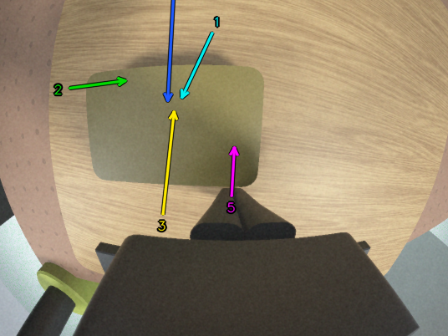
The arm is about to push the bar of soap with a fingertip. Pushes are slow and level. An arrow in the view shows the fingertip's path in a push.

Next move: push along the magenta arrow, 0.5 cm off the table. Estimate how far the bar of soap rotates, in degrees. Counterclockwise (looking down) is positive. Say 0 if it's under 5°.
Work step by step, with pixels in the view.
The push goes from (231, 195) to (234, 147).
In the view, it goes mostly up.
The center of mass is at (171, 124). Projected to the push's height, it's at (175, 122).
The push's line passes right of the center of mass.
Pushing up, right of the center of mass, turns it counterclockwise.
Answer: 20
